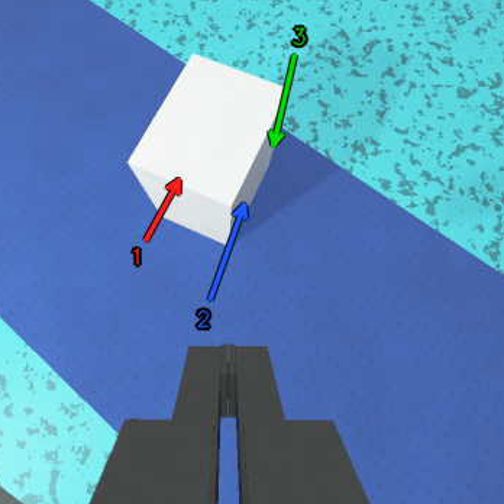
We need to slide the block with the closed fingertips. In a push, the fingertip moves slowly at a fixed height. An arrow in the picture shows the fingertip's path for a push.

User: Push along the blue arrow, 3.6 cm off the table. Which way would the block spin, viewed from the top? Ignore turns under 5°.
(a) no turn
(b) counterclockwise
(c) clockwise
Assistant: b
